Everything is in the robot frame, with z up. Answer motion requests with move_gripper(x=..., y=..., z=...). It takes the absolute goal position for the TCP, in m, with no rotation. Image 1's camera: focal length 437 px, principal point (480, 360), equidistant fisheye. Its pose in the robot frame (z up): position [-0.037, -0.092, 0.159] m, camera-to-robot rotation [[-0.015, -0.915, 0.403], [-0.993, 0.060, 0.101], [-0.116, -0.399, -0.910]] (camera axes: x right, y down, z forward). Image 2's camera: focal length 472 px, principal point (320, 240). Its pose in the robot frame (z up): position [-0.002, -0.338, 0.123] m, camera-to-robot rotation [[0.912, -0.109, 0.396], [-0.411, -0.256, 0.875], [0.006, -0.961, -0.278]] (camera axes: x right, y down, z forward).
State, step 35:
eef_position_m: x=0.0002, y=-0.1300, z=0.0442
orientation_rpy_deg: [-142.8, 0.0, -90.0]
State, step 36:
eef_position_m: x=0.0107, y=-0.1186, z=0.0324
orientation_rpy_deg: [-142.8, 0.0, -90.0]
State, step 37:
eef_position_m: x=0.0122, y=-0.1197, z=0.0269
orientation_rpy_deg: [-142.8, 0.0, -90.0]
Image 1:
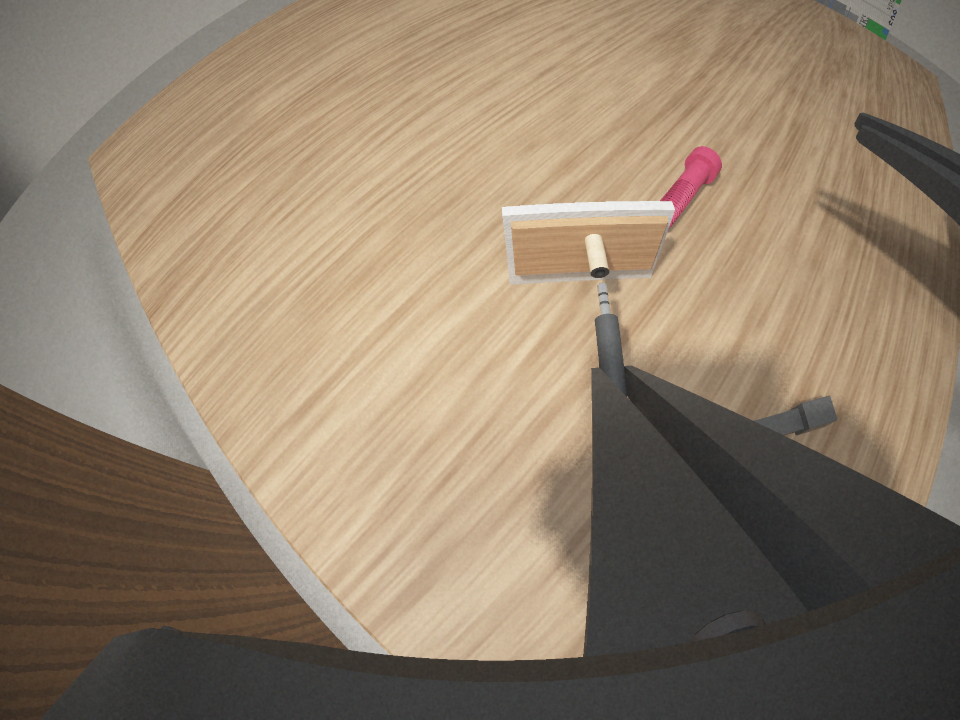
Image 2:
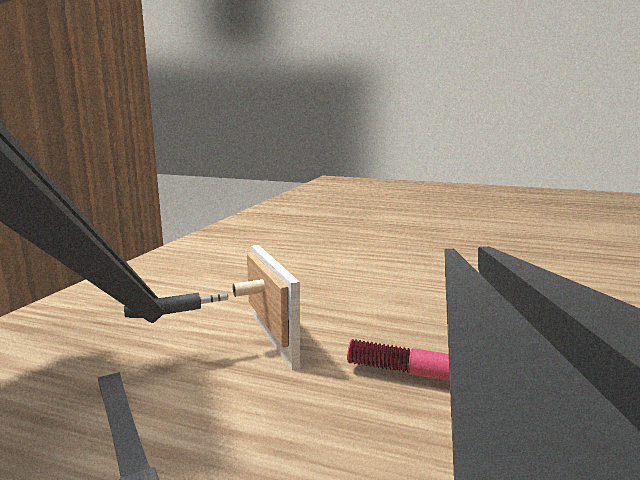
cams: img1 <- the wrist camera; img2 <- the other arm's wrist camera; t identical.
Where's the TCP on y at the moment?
-0.1197 m
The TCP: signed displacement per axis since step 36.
x=0.0015, y=-0.0011, z=-0.0055
